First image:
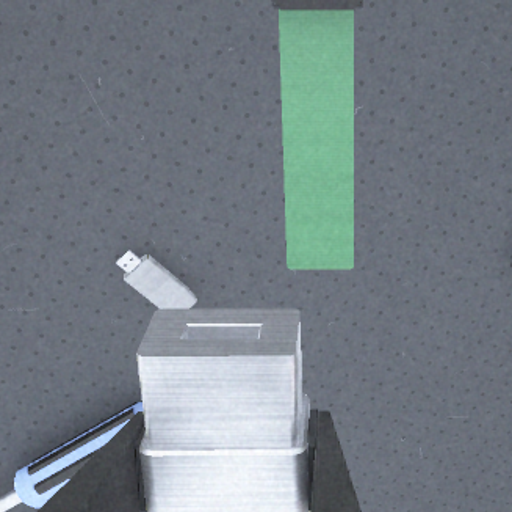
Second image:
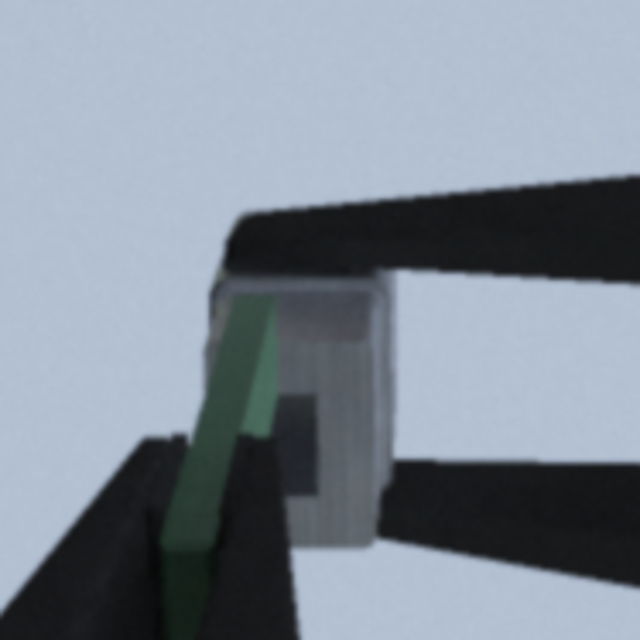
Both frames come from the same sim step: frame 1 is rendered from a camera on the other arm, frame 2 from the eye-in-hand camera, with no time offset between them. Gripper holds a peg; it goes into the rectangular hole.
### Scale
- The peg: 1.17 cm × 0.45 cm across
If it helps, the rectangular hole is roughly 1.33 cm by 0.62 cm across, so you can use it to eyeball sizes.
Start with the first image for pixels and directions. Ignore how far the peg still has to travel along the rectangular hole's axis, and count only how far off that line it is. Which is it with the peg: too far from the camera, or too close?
Too far from the camera, 1 mm.

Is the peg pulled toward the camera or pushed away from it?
pushed

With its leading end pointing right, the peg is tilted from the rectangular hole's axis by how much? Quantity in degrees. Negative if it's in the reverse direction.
0

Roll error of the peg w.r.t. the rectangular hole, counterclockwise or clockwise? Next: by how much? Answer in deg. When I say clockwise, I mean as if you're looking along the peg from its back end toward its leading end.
0°

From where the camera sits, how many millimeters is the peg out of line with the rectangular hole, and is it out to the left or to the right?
18 mm, to the right
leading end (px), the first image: (320,266)
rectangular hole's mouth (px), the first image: (222,331)
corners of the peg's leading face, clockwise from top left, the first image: (291,262), (350,262), (350,269), (290,269)
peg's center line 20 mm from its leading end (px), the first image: (318,153)
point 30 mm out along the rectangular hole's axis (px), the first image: (210,166)
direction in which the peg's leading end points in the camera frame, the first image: [0.00, 0.89, 0.46]
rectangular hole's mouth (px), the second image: (290,447)
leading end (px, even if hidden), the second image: (257,342)
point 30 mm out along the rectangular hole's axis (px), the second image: (270,557)
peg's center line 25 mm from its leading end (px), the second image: (235,427)
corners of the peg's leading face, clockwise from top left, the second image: (240,298), (270,298), (273,385), (243,385)
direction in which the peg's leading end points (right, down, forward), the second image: [-0.02, -0.36, 0.93]
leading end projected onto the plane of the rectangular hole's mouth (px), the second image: (265,308)
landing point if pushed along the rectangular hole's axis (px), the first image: (321,325)

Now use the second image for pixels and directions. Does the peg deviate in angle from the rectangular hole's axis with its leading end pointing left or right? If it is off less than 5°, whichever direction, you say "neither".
neither
